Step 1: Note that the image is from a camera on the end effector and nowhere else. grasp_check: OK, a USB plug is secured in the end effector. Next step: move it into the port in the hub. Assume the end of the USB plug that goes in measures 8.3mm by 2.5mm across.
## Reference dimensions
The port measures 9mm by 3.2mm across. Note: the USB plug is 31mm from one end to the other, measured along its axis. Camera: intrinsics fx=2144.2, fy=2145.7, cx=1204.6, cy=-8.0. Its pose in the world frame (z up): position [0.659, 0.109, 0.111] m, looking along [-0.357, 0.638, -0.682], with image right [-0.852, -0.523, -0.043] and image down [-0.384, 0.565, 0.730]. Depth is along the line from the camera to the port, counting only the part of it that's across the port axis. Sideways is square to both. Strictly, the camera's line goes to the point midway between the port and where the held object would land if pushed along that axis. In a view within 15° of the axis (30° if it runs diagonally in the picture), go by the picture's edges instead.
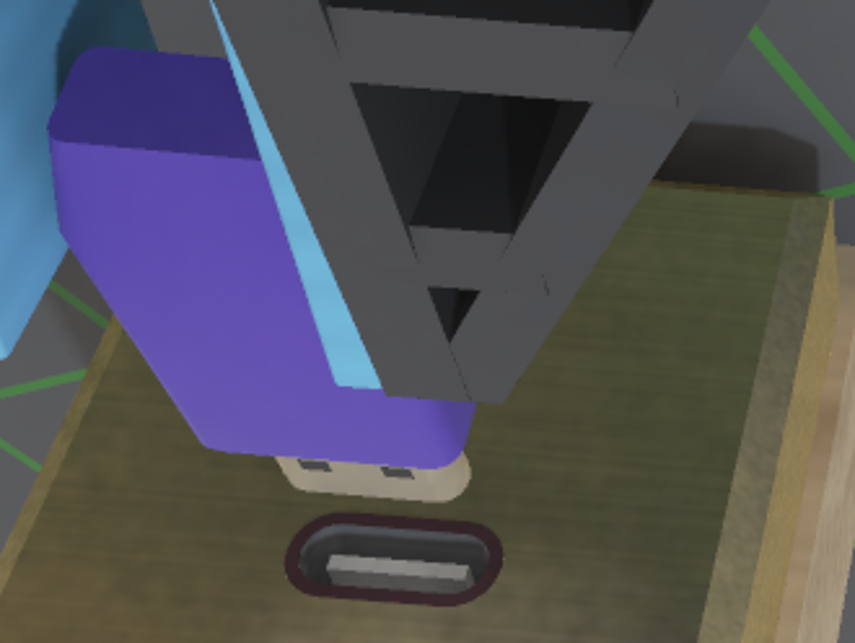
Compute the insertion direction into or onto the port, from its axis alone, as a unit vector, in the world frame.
[-0.45, 0.89, 0.00]
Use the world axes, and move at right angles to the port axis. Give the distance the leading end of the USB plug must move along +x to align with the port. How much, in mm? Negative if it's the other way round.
0.4
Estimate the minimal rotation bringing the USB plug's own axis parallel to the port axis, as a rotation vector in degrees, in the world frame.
[6, 3, 1]
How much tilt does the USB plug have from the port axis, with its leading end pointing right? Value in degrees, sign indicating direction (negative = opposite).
3
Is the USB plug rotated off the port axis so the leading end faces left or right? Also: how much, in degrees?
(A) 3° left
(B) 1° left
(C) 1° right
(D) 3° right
D
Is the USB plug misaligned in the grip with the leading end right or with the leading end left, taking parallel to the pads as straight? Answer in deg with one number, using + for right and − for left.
-1
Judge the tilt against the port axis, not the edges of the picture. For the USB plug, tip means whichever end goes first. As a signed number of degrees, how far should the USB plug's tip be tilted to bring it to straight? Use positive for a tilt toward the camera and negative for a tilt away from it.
+6°
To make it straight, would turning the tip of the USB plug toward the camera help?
Yes
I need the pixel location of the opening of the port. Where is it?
(394, 559)
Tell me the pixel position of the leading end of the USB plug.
(380, 473)
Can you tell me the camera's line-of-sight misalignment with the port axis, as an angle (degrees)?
31
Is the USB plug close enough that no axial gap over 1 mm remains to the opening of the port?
no
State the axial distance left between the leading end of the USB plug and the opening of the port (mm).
7.0
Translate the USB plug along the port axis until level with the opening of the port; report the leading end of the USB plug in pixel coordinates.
(408, 547)
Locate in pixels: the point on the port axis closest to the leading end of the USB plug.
(365, 485)
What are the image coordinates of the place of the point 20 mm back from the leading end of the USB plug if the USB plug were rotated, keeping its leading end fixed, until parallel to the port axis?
(280, 212)
